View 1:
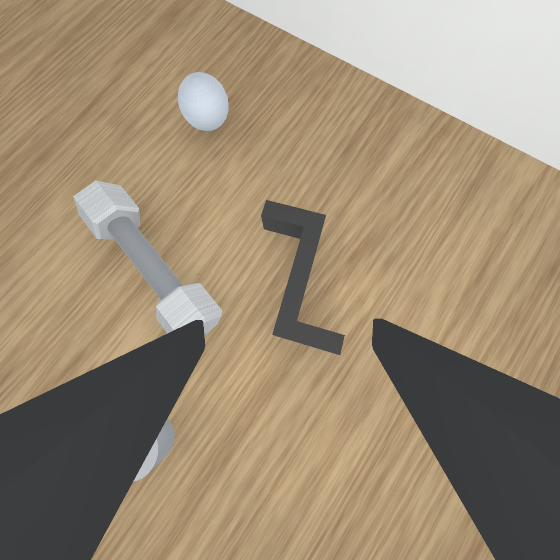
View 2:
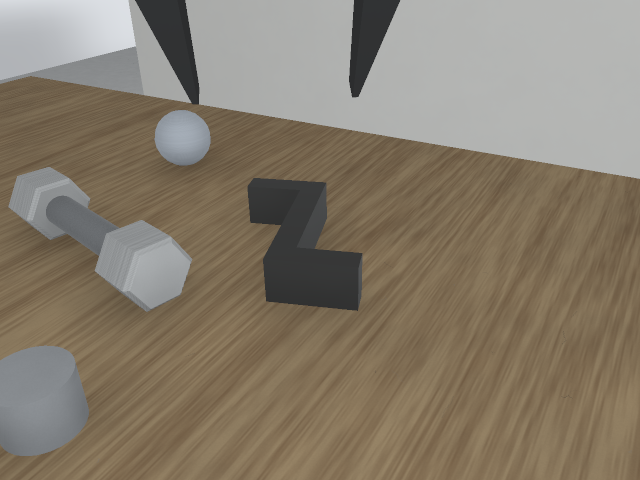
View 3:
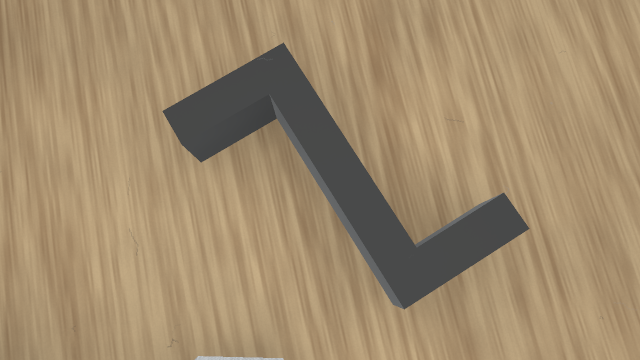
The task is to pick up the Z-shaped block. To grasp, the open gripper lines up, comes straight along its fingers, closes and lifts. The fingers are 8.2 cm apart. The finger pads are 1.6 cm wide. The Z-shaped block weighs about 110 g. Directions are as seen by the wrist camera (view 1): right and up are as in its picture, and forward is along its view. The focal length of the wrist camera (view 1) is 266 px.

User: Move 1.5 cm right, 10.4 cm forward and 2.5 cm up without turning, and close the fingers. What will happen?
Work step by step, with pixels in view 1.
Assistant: Open fingertips: [254, 281] and [348, 280]
Their height above the table: 4.1 cm
Way in: clear.
Between the pads: nothing. They close 0.6 cm short of it.
Answer: The fingers miss it, and close on air.

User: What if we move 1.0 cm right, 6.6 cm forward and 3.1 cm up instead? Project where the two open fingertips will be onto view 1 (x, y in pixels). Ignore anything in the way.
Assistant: [243, 274] and [354, 272]

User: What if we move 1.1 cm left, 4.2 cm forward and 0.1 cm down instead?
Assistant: [206, 322] and [333, 321]
